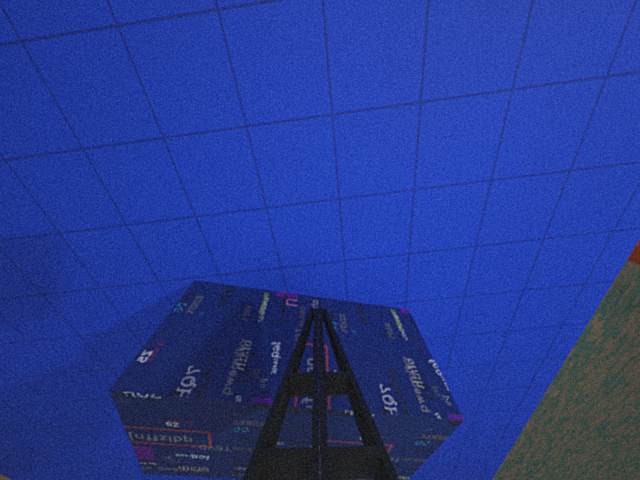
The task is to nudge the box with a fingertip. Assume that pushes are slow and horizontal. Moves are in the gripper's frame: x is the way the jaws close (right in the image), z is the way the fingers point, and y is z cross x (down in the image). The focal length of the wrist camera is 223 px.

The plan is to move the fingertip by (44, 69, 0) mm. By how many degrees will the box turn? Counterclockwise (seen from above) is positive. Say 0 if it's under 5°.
-21
